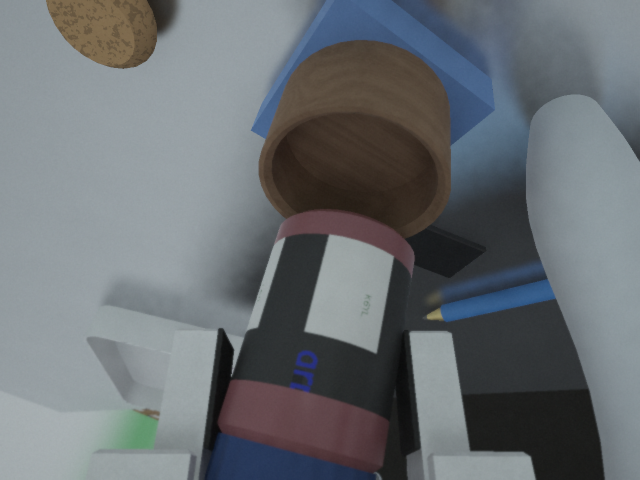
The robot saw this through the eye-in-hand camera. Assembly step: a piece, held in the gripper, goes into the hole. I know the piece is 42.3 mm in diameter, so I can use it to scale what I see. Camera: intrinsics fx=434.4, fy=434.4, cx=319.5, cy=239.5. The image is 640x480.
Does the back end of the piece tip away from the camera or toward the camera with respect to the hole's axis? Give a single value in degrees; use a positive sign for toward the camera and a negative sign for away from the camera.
-10
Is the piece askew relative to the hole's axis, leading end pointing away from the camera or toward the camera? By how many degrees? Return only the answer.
toward, 10°
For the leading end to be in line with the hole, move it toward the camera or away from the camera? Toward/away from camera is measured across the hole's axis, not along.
toward
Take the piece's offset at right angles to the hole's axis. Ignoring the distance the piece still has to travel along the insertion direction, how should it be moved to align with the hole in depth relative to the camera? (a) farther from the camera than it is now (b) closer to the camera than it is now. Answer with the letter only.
b
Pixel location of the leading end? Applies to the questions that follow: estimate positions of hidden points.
[346, 243]
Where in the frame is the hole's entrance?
[351, 187]
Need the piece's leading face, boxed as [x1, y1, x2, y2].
[287, 209, 408, 270]
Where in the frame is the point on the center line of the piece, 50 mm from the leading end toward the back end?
[306, 410]
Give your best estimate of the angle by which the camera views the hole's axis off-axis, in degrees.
46°
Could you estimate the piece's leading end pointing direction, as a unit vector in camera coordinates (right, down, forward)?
[0.23, -0.87, 0.44]
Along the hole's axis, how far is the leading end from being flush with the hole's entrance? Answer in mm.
8.0 mm
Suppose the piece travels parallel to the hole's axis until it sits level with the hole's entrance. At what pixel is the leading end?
[349, 223]
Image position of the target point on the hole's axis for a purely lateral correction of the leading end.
[348, 208]
